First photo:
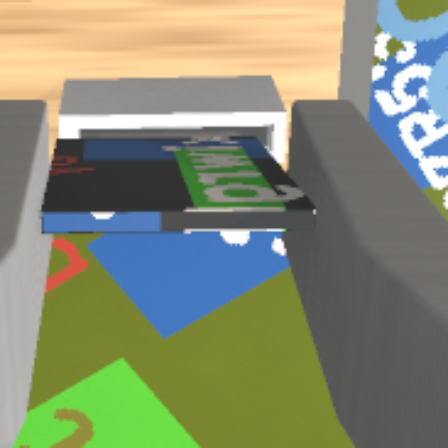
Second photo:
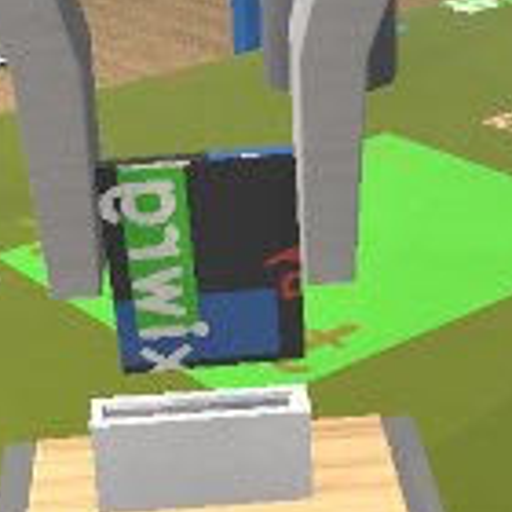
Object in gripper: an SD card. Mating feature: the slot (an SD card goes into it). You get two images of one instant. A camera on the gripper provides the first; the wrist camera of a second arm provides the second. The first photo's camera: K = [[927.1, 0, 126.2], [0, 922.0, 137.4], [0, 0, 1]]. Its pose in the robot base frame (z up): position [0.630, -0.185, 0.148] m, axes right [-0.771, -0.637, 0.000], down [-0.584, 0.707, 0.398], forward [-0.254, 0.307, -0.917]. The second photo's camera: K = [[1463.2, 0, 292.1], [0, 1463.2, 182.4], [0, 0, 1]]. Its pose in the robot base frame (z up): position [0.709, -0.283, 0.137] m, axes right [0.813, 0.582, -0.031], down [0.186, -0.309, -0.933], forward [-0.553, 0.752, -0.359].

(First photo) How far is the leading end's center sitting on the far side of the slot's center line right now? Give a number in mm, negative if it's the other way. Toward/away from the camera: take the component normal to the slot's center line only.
-2.8
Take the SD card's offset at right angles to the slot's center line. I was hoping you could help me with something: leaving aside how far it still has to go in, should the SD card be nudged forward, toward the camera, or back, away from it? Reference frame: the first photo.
back
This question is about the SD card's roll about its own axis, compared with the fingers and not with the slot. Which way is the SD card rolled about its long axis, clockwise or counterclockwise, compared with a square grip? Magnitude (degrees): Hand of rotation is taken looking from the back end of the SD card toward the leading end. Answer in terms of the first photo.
0°
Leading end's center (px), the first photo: (156, 145)
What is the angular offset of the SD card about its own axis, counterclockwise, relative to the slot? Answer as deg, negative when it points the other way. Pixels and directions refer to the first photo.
-1
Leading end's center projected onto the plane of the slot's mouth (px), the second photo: (217, 413)
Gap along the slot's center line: 7.6 mm
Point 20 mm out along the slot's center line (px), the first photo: (180, 212)
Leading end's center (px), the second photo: (214, 362)
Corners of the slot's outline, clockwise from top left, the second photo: (108, 406), (290, 393), (292, 403), (107, 416)
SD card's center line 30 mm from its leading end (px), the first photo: (177, 214)
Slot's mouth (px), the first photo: (172, 139)
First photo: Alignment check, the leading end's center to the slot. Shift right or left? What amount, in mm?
Right, 2.1 mm
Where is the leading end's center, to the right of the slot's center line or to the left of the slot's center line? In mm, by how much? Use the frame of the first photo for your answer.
Left, 2.1 mm
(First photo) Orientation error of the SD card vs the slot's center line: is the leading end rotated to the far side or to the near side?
Far side
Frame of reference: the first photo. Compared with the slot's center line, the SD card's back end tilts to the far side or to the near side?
Near side
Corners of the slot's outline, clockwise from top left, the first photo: (76, 131), (268, 127), (267, 147), (77, 151)
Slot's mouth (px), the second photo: (199, 404)
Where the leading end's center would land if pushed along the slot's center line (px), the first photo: (154, 121)
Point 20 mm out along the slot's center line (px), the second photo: (191, 269)
